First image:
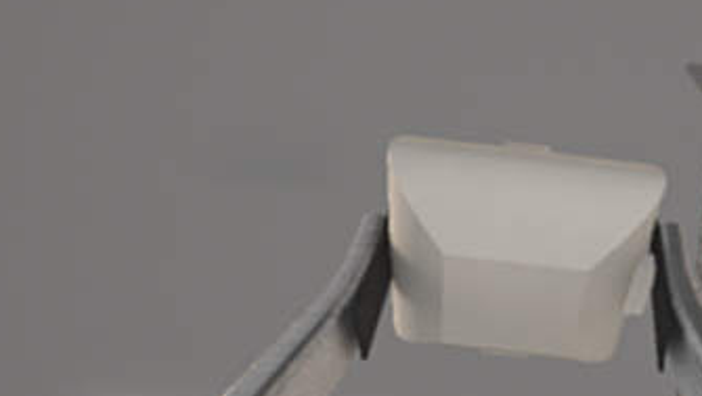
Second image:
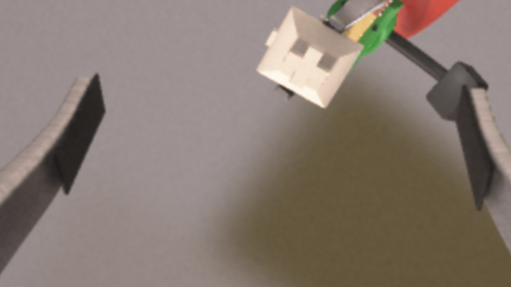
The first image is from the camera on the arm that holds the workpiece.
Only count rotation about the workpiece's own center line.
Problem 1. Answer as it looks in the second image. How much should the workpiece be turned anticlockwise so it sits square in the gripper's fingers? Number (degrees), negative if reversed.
-7.0

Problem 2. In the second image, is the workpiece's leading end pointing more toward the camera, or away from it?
Toward

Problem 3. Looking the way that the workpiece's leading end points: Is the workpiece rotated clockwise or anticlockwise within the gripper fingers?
Clockwise
